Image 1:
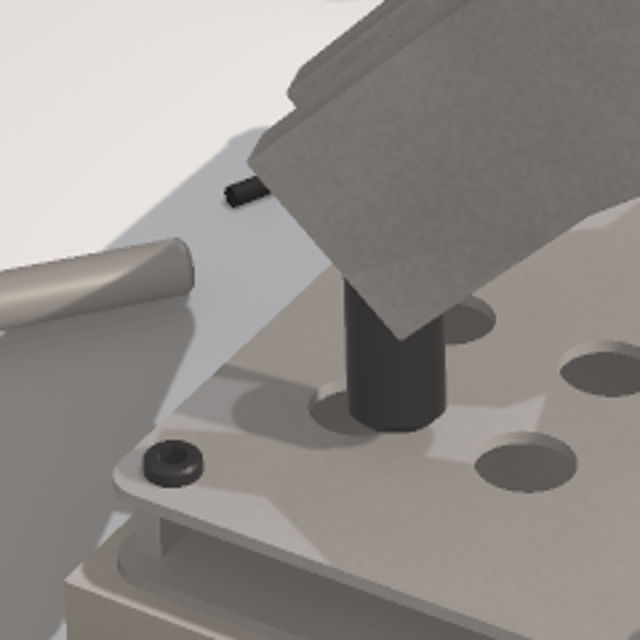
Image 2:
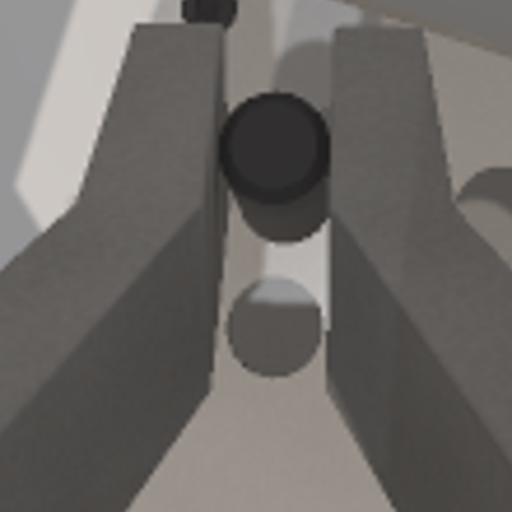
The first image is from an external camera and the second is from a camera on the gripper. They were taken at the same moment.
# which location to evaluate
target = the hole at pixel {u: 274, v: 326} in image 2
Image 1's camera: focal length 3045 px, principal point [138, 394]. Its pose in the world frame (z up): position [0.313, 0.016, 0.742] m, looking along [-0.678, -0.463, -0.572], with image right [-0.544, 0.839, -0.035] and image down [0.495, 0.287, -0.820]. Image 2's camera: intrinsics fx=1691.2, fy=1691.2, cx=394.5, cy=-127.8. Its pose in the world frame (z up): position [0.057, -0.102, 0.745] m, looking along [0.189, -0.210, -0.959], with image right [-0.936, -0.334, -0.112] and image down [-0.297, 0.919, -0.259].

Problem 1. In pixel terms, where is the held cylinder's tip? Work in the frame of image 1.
[396, 416]
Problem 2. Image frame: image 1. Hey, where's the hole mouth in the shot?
[525, 461]
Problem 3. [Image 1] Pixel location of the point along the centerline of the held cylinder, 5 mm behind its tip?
[395, 372]
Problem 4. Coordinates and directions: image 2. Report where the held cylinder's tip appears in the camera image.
[286, 198]
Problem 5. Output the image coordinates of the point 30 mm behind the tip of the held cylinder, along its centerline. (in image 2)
[276, 154]
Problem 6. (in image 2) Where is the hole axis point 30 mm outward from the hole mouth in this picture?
[214, 326]
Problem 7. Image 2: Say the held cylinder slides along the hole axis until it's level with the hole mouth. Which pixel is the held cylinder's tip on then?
[290, 200]
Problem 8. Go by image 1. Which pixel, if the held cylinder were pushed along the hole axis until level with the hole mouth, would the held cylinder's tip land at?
[396, 438]
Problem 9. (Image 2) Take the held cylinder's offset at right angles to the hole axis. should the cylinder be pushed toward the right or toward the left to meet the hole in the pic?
toward the left
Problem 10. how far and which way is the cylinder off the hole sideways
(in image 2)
1.5 mm right
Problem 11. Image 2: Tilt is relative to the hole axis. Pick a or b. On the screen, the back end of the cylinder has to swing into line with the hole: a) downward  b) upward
a
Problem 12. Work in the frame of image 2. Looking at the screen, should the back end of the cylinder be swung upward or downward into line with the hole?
downward
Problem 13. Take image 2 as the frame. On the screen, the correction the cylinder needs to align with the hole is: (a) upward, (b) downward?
(b) downward
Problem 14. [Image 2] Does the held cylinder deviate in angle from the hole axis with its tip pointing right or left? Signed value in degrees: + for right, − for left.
-8
